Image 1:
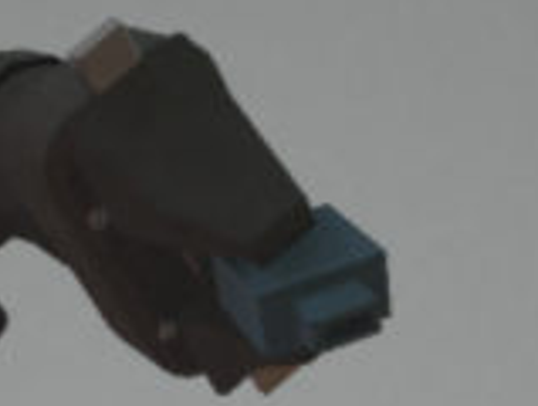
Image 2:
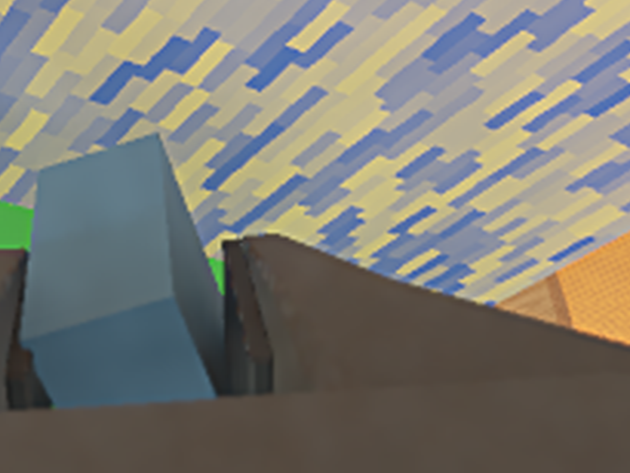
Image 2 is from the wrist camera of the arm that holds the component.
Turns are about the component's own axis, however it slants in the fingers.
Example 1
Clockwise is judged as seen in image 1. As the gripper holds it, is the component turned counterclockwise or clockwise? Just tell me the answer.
clockwise
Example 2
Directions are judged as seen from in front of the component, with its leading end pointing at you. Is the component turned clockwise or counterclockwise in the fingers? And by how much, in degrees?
clockwise, 17°
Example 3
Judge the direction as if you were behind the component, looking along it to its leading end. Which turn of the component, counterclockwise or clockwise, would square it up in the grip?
clockwise
